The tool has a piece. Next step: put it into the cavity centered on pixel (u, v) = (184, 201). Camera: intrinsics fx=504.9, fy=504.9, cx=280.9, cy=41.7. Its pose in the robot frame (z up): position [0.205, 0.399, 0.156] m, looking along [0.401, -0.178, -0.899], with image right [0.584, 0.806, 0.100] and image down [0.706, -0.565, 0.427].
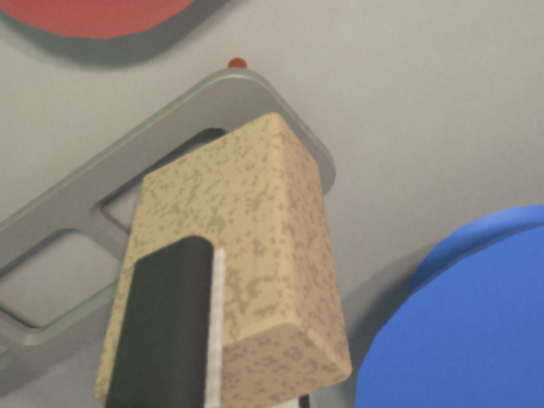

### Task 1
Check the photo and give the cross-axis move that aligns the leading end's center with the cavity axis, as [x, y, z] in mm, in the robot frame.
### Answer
[2.9, -17.9, 0.0]
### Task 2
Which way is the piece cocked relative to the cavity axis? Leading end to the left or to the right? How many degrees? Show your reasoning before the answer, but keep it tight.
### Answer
Leading end at (230,171)
30 mm back along its center line: (226,281)
If it were straight, that would be at (232,272)
The difference has a component of 5.0 px to the left
At about 5.14 px/mm, that's 5.0 / 5.14 = 1.0 mm
Its rear end leans asin(1.0 / 30) = 2° that way, so its leading end points to the right
Final answer: 2° right
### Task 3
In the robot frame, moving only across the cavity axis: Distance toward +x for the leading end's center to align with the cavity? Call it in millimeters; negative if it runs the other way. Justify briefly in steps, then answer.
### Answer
Move to the right ≈ -11.5 mm, along [0.66, 0.75, 0.00]
Move away from the viewer ≈ 14.1 mm, along [0.75, -0.66, 0.00]
x: -11.5 × 0.66 + 14.1 × 0.75 = 3.0 mm
Final answer: 3.0
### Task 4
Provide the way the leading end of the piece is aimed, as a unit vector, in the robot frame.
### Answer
[-0.05, 0.08, -1.00]
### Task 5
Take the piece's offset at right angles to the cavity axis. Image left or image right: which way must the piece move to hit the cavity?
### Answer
Image left
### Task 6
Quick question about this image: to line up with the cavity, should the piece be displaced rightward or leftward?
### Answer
It should be displaced leftward.
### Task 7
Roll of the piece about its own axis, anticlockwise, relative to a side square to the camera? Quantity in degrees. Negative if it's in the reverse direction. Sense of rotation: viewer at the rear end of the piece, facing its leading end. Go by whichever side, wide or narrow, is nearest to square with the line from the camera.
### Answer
35
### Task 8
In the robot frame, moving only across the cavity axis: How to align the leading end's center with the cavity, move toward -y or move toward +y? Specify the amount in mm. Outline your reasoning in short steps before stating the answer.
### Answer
Move to the right ≈ -11.5 mm, along [0.66, 0.75, 0.00]
Move away from the viewer ≈ 14.1 mm, along [0.75, -0.66, 0.00]
y: -11.5 × 0.75 + 14.1 × -0.66 = -17.9 mm
Final answer: 17.9 mm -y
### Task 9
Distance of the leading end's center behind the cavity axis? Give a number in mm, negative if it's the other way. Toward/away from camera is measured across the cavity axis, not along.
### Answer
-14.1
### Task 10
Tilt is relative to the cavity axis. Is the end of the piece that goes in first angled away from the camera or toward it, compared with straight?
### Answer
toward
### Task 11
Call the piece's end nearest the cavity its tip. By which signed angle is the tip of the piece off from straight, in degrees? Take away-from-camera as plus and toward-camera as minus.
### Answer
-5°
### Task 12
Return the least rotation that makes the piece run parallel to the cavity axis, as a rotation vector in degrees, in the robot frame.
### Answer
[-5, -3, 0]
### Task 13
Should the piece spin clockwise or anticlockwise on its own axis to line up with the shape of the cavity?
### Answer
Anticlockwise
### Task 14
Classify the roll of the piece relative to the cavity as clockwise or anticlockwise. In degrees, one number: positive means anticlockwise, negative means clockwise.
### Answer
-5
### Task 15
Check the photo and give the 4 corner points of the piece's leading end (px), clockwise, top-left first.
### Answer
(144,176), (274,111), (315,165), (193,223)
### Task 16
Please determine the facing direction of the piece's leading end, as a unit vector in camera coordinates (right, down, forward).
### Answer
[-0.06, -0.50, 0.86]
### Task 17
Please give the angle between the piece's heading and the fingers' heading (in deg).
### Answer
0
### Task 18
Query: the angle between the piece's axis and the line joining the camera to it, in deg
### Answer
45
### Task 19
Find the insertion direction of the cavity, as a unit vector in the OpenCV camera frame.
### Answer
[-0.10, -0.43, 0.90]
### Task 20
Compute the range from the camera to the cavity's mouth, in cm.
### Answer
14.3 cm
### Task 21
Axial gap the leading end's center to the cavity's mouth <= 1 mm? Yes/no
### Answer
No
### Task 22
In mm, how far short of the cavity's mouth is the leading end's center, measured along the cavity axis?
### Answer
4.8 mm
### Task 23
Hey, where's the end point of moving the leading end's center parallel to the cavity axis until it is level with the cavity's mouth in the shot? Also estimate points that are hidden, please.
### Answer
(230,158)
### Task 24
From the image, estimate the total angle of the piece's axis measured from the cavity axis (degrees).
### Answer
6
